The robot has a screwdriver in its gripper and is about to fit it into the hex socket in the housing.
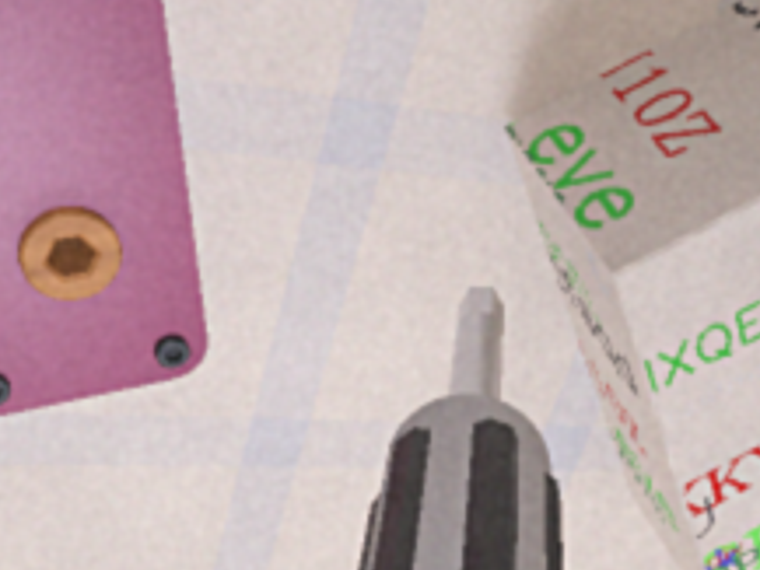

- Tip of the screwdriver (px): [481, 305]
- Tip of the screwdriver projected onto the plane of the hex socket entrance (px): [397, 171]
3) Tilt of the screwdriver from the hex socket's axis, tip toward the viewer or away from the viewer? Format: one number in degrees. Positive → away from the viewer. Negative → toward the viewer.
24
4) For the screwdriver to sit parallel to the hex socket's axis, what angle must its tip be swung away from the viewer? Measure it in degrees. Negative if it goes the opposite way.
-24
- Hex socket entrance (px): [72, 258]
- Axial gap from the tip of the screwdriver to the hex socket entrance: 32 mm
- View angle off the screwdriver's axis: 20°
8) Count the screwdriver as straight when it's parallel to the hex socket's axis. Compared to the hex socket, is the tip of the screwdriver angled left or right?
Right.
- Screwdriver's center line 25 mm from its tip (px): [475, 383]
